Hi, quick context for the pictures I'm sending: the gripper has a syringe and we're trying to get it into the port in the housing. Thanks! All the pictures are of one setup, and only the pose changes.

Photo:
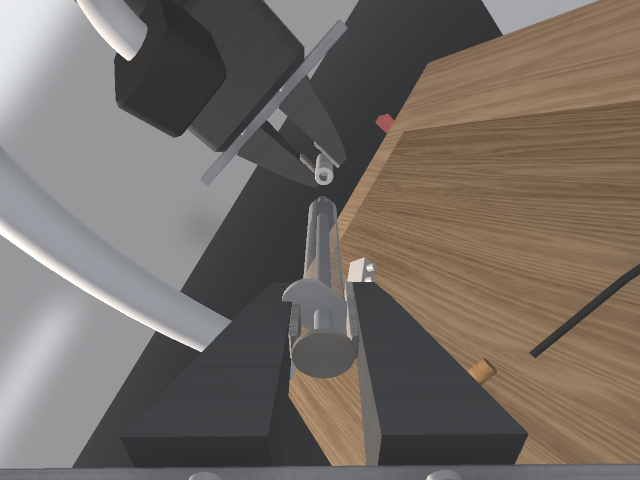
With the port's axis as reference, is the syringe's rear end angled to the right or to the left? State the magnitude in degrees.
Right, 1°
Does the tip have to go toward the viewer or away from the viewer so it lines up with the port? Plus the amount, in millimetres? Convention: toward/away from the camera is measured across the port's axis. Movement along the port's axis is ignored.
0 mm
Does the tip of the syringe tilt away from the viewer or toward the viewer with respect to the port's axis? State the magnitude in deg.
Toward, 1°
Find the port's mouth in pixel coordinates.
[324, 176]

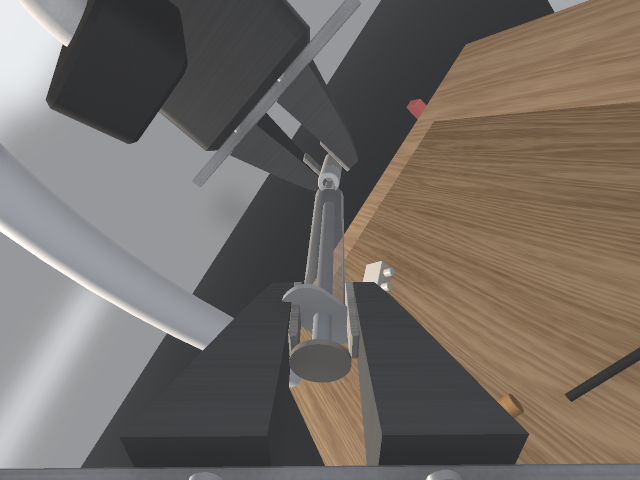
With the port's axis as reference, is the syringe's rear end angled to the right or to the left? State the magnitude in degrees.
Right, 4°
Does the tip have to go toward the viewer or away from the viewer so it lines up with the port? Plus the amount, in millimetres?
Away, 3 mm
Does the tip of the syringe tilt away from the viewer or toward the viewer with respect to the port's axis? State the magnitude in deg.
Toward, 4°
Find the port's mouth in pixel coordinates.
[328, 183]

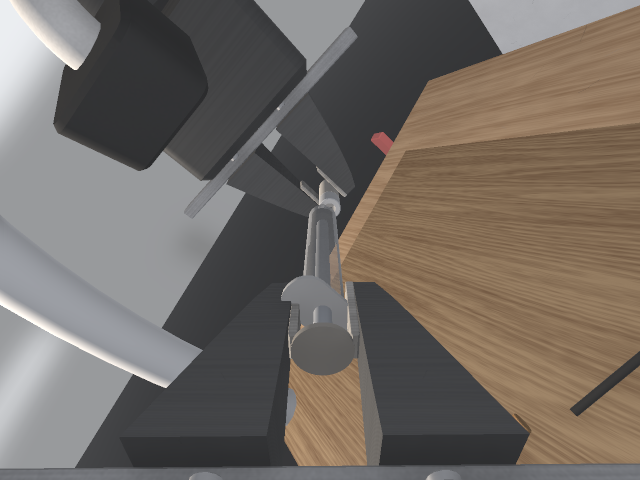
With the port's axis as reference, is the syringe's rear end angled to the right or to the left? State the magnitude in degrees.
0°
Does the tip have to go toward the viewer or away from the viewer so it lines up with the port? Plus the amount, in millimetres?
Away, 1 mm
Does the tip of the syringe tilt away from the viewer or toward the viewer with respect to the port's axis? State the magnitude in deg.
0°
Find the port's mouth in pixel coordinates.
[329, 208]

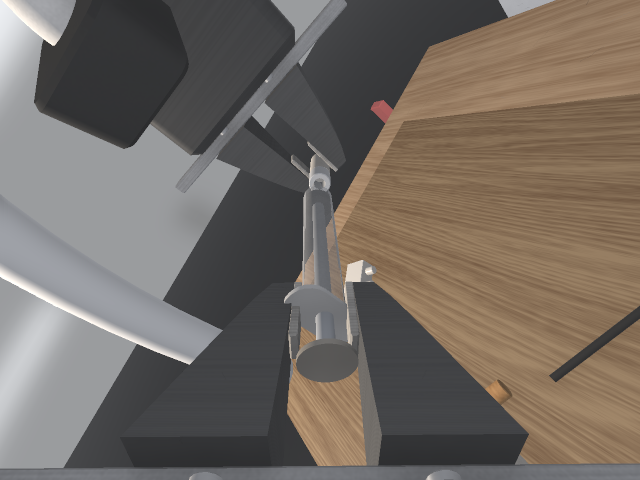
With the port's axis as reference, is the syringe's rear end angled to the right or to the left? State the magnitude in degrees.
Right, 2°
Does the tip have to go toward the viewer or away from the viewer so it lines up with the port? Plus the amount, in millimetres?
Away, 2 mm
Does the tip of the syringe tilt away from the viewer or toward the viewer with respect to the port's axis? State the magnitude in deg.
Toward, 4°
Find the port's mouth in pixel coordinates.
[319, 183]

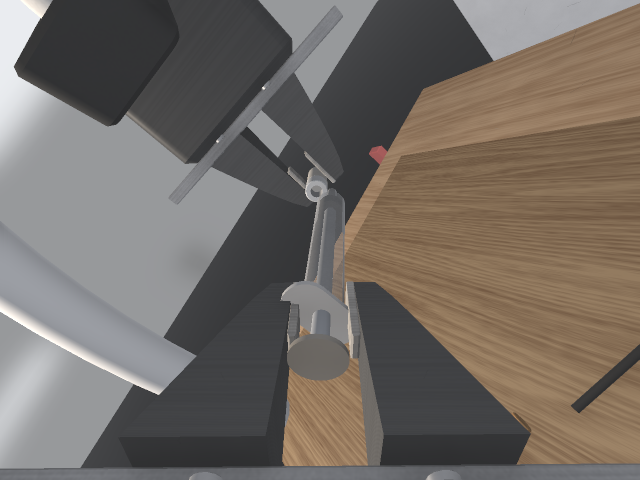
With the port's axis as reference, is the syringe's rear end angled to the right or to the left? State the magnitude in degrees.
Left, 3°
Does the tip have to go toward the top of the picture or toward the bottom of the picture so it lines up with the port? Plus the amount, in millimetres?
0 mm
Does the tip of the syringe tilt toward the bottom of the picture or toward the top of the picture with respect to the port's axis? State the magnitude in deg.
Up, 9°
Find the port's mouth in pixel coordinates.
[316, 191]

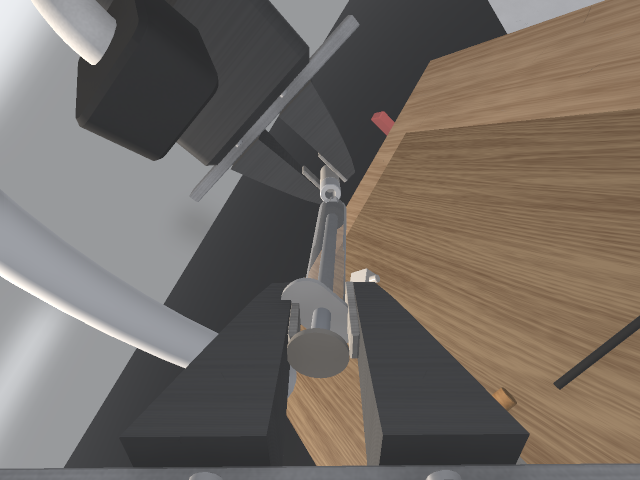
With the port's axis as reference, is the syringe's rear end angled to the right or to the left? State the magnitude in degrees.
Left, 4°
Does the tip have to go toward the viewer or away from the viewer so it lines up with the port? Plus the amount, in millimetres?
Away, 1 mm
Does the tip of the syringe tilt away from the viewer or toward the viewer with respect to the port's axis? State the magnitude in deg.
0°
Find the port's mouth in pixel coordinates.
[330, 194]

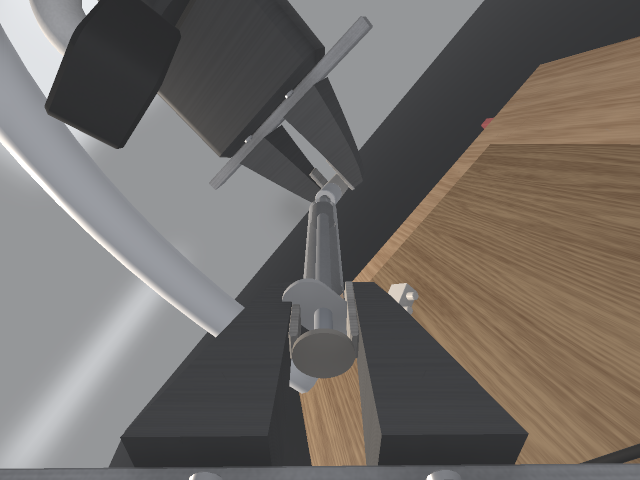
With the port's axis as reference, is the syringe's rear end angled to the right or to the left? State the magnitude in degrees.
Right, 18°
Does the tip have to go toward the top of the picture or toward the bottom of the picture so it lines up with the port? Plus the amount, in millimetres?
Down, 2 mm
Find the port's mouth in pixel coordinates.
[325, 200]

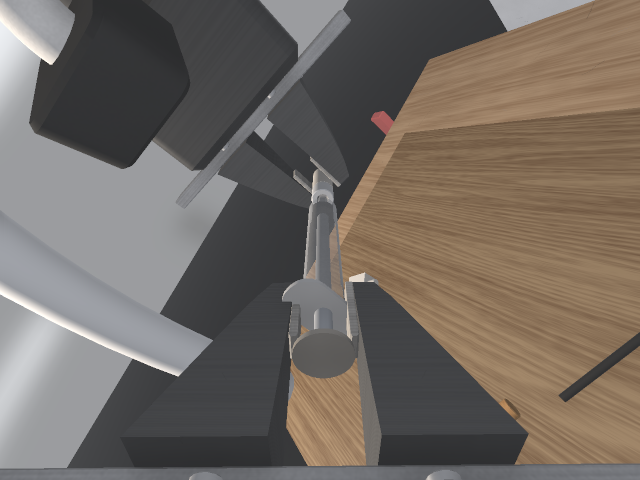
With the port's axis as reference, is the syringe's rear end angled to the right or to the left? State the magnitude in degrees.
0°
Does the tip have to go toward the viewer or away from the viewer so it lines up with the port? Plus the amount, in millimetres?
0 mm
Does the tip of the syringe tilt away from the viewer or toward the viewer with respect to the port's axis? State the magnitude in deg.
0°
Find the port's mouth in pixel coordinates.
[322, 199]
